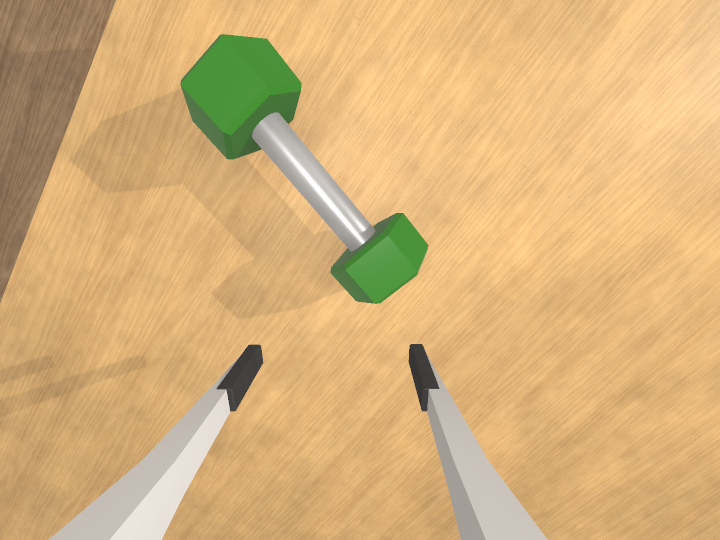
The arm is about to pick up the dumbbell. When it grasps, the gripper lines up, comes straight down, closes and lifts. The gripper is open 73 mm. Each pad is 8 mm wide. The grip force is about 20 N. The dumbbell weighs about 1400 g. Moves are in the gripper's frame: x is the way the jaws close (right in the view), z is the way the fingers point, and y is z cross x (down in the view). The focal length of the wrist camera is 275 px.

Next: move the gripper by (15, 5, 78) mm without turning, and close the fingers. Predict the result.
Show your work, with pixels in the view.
Open fingertips: (317, 301) and (411, 301)
Their height above the table: 34 mm
Way in: clear.
The fingers overlap it by 12 mm from their tips.
They meet a corner or a slope.
That's too steep for friction to hold.
Answer: It slips out of the fingers as they lift.

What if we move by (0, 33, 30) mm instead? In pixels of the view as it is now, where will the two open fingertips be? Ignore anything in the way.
(284, 371) and (399, 371)

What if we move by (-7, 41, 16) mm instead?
(267, 398) and (389, 398)
